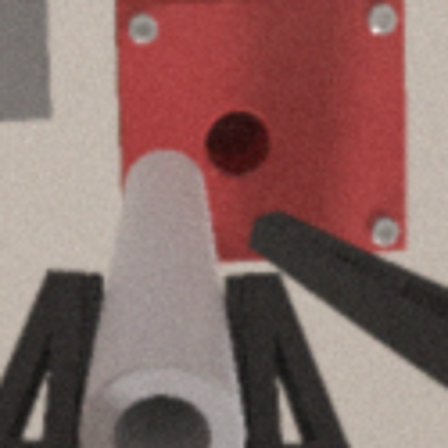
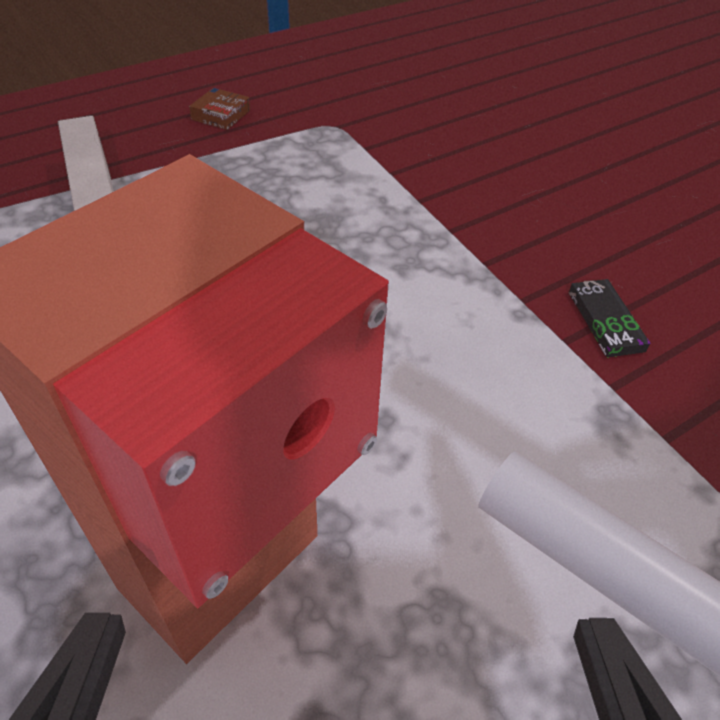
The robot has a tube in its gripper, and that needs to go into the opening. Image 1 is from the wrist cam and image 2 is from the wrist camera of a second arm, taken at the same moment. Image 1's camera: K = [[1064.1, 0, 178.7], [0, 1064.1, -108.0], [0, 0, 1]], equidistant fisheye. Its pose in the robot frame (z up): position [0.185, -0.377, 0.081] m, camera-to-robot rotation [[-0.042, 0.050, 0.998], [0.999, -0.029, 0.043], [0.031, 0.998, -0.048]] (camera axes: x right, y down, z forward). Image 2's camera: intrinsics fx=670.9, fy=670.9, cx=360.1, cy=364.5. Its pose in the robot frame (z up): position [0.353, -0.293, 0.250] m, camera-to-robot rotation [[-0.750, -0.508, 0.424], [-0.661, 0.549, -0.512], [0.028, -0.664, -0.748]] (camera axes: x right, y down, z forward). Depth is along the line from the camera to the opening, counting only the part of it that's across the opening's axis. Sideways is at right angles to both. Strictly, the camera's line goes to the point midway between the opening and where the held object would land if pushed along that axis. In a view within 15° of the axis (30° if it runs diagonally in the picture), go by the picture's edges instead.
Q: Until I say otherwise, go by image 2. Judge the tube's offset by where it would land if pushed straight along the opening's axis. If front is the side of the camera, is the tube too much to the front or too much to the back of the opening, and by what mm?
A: Too much to the back, 8.4 mm.
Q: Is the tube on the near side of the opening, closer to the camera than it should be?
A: No
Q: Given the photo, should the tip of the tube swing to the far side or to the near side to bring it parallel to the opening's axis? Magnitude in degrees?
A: far side, 2 deg
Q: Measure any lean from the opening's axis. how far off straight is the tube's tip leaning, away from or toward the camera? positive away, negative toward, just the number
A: -2°
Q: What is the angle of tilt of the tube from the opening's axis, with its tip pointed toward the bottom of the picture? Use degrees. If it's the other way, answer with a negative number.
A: 1
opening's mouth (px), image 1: (238, 143)
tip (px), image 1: (164, 188)
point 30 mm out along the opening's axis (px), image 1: (253, 171)
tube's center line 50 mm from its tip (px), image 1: (163, 262)
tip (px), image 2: (497, 479)
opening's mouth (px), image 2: (309, 429)
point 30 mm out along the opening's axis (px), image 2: (413, 507)
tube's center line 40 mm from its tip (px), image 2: (674, 598)
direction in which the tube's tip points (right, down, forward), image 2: [-0.77, -0.50, 0.40]
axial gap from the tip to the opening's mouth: 39.4 mm
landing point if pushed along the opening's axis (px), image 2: (360, 384)
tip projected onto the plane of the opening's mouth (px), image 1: (159, 148)
